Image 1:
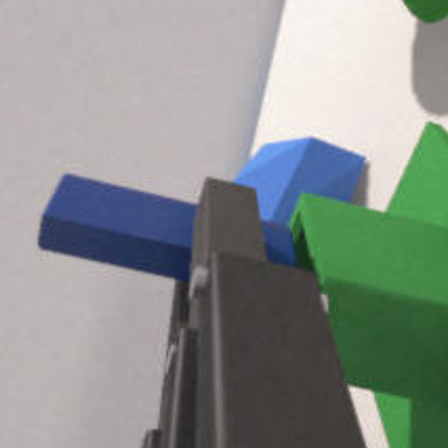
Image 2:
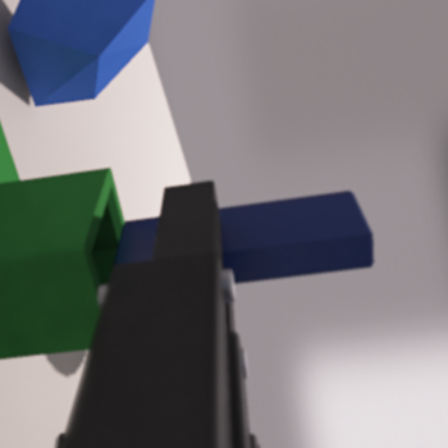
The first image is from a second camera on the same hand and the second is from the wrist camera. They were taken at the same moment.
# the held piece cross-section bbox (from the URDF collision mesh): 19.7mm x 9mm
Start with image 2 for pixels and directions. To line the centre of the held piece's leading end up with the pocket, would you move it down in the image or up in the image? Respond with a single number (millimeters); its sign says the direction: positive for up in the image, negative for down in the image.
+2
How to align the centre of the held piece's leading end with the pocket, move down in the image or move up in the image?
up
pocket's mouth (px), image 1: [293, 275]
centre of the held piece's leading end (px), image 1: [290, 263]
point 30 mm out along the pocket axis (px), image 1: [172, 247]
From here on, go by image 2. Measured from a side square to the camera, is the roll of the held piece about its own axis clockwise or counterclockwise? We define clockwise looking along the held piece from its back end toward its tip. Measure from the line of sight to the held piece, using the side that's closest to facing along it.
counterclockwise
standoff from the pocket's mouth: 2 mm
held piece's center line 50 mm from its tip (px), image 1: [84, 216]
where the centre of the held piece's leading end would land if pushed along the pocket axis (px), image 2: [115, 258]
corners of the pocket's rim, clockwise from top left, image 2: [112, 193], [126, 247], [111, 314], [94, 254]
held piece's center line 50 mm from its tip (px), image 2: [329, 231]
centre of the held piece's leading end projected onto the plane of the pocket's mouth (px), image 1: [296, 265]
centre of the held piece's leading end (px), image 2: [121, 257]
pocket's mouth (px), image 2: [112, 250]
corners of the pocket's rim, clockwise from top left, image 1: [297, 218], [312, 284], [288, 339], [277, 268]
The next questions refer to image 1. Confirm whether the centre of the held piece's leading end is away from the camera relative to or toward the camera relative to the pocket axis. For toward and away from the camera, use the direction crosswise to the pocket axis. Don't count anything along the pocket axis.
toward
